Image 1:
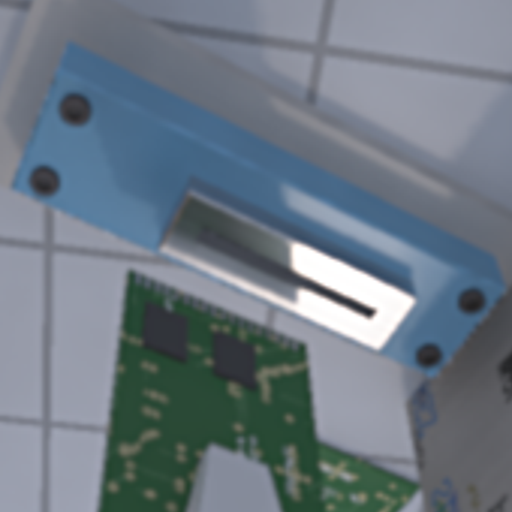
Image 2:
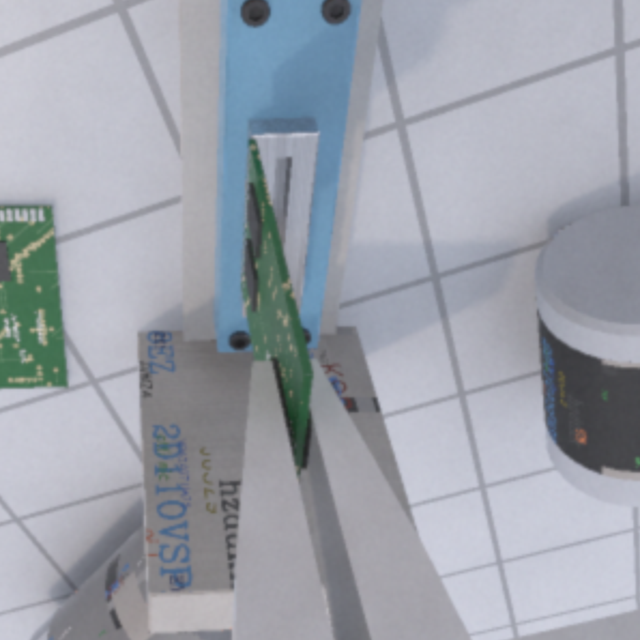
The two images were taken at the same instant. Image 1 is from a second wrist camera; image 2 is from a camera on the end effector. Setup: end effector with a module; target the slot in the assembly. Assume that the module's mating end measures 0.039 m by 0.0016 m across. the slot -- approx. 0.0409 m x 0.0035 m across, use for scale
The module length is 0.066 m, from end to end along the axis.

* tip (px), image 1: [219, 309]
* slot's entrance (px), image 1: [290, 276]
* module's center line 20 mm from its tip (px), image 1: [219, 371]
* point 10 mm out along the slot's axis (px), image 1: [291, 303]
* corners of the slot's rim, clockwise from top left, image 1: [202, 226], [380, 309], [371, 321], [194, 241]
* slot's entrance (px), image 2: [278, 233]
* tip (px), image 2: [247, 216]
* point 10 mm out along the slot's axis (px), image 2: [284, 259]
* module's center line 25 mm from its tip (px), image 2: [263, 292]
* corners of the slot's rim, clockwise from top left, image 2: [276, 157], [292, 157], [280, 299], [265, 300]
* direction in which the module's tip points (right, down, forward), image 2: [-0.08, -0.69, 0.72]
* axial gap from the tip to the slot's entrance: 8.8 mm
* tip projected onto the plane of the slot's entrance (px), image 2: [243, 193]
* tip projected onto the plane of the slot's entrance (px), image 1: [220, 285]
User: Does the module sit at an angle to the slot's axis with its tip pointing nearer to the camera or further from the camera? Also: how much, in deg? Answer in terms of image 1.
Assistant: 0 degrees
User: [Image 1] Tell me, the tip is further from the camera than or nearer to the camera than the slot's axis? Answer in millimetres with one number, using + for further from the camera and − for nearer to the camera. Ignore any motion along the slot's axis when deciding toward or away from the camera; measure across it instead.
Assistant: +2.1
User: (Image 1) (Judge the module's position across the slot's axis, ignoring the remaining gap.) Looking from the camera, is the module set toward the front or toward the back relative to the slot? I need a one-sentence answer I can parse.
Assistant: It is set toward the back.
